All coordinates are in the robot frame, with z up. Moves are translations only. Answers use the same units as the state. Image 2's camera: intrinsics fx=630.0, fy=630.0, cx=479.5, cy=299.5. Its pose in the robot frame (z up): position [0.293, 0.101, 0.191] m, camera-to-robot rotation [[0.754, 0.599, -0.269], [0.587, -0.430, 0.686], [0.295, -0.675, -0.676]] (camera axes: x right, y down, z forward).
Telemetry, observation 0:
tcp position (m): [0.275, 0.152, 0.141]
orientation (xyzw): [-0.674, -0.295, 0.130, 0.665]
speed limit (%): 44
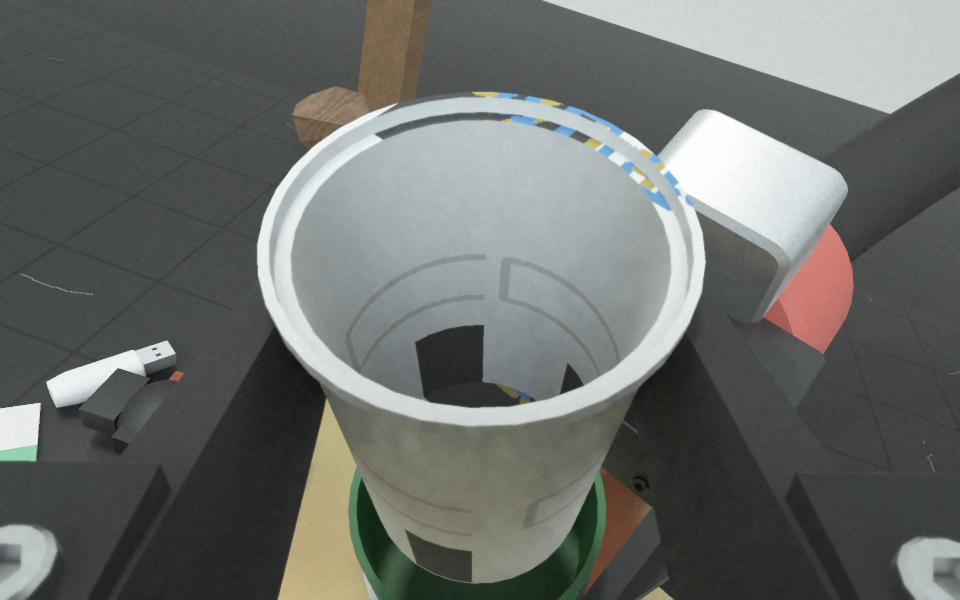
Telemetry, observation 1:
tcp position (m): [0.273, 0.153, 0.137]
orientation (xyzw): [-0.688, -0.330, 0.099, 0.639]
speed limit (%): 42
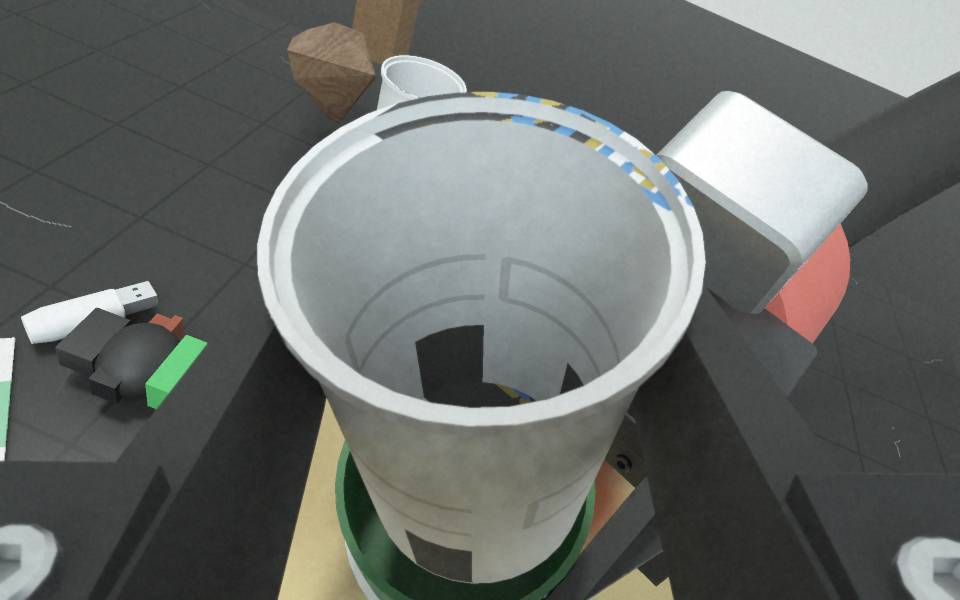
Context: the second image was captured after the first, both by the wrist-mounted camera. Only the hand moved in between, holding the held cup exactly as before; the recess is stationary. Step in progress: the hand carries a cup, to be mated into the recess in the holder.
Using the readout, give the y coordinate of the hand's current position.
0.153 m
